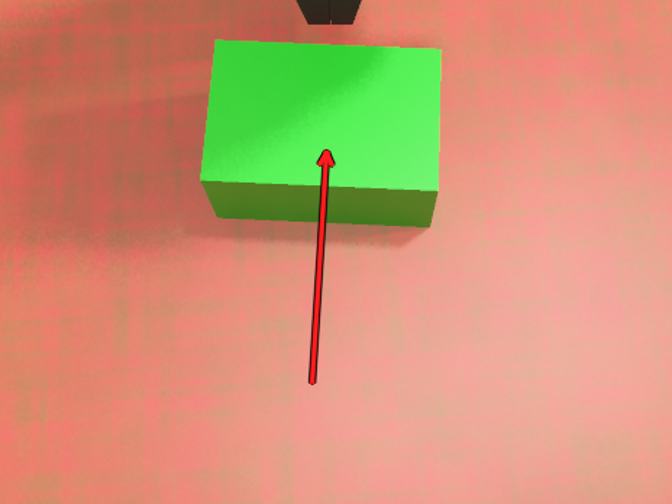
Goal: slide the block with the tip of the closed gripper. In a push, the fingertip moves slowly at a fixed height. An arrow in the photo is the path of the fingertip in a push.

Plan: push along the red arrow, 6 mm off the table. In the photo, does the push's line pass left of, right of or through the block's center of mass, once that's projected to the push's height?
Through it

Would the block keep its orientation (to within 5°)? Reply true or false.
true
